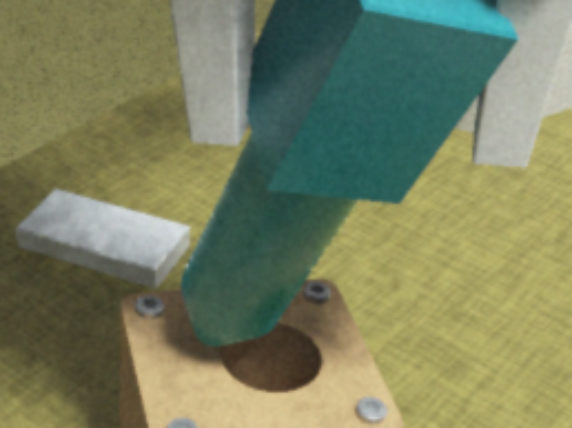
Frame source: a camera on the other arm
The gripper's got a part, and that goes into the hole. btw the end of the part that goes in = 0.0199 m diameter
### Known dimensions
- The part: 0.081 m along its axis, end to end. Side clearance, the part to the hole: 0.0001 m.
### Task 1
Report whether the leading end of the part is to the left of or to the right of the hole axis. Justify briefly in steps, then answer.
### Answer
Tip at (211, 330), hole at (271, 355)
Gap along the axis ≈ 1.3 mm
Pushed straight in, it lands at (210, 335)
Its miss has a component of 62.3 px left
Scale that way ≈ 5.09 px/mm
Offset = 62.3 / 5.09 = 12.2 mm
Answer: left
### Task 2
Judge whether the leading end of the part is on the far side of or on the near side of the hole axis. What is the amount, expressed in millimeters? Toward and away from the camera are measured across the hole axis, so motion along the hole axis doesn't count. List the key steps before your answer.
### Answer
Tip at (211, 330), hole at (271, 355)
Gap along the axis ≈ 1.3 mm
Pushed straight in, it lands at (210, 335)
Its miss has a component of 11.4 px to the far side
Scale that way ≈ 3.45 px/mm
Offset = 11.4 / 3.45 = 3.3 mm
Answer: far side, 3.3 mm
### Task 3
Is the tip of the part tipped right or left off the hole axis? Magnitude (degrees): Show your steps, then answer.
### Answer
Tip at (211, 330)
50 mm back along its center line: (316, 146)
If it were straight, that would be at (236, 95)
The difference has a component of 86.0 px right
At about 6.46 px/mm, that's 86.0 / 6.46 = 13.3 mm
Its back end leans asin(13.3 / 50) = 15° that way, so its tip points left
Answer: left, 15°
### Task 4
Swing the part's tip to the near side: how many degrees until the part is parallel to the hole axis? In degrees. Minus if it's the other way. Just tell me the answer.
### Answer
10
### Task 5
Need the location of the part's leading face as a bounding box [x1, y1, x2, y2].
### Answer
[193, 315, 229, 346]
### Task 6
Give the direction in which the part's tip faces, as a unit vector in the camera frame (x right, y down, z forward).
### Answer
[-0.31, 0.52, 0.80]
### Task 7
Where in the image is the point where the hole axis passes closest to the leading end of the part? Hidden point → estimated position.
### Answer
(271, 350)
